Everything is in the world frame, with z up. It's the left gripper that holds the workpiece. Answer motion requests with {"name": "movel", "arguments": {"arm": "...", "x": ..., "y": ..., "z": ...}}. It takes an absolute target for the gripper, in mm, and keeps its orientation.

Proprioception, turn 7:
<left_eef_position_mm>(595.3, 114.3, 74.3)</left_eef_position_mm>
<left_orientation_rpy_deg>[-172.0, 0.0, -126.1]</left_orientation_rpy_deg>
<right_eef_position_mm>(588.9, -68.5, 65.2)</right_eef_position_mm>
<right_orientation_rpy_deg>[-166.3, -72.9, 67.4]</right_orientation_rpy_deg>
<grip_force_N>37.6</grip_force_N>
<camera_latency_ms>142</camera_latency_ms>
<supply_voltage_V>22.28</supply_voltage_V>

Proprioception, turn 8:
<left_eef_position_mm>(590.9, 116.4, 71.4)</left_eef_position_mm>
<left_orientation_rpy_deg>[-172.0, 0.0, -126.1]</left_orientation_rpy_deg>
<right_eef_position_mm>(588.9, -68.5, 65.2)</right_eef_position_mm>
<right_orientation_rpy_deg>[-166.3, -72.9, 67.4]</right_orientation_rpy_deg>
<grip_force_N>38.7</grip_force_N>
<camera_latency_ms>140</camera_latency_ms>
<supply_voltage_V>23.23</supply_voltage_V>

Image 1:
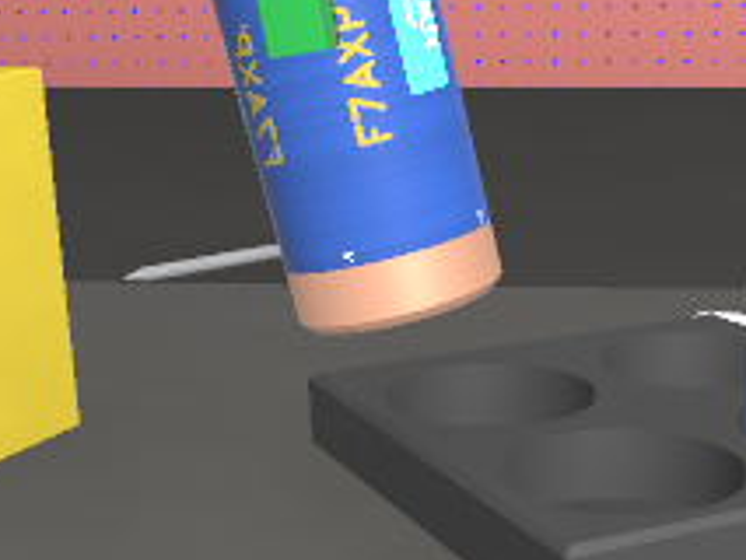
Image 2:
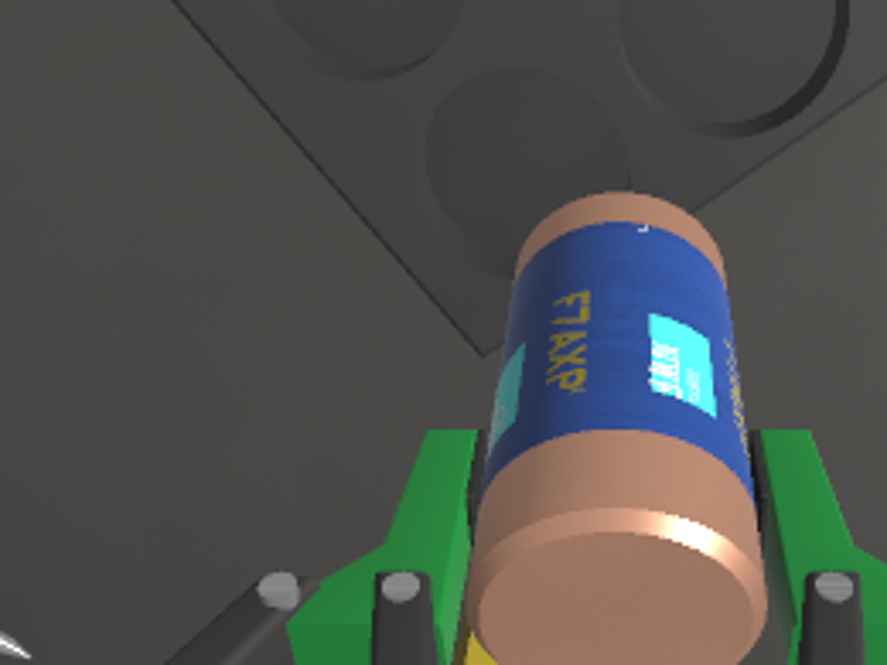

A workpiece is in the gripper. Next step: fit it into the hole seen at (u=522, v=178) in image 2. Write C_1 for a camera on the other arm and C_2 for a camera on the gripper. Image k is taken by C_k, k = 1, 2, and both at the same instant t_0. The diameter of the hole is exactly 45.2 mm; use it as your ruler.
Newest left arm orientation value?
[-172.0, 0.0, -126.1]
